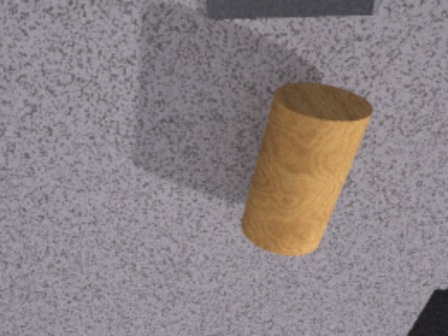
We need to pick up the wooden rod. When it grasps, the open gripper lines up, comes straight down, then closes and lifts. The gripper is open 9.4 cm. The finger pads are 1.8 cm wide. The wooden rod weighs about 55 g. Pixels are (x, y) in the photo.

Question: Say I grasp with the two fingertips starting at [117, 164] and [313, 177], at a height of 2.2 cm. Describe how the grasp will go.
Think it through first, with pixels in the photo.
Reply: Way in: a finger hits the wooden rod at [319, 212].
Answer: A finger hits the wooden rod on the way in.
